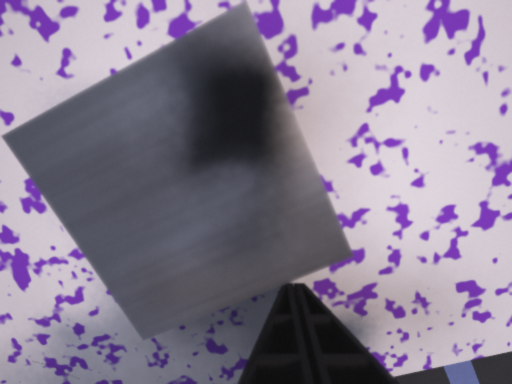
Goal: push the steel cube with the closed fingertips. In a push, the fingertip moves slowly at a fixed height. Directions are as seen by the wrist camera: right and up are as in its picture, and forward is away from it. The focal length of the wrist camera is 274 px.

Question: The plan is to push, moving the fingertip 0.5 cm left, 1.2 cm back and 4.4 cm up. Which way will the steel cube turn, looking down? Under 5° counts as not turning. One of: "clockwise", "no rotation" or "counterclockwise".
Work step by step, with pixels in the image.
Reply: The push goes from (293, 306) to (280, 173).
In the image, it goes mostly up.
The center of mass is at (209, 173). Projected to the push's height, it's at (217, 165).
The push's line passes right of the center of mass.
Pushing up, right of the center of mass, turns it counterclockwise.
Answer: counterclockwise
